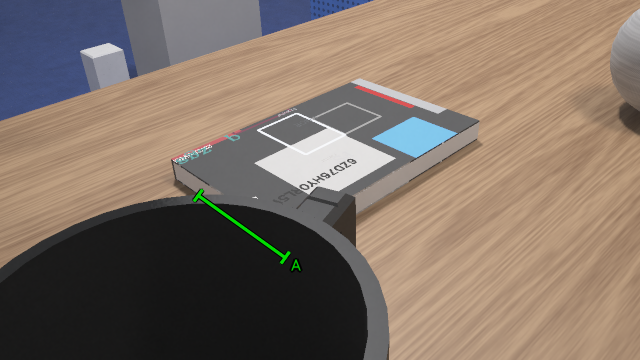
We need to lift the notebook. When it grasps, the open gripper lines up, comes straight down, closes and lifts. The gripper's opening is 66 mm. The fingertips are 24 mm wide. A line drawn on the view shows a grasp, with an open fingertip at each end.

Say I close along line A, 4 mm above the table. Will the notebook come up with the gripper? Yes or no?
No
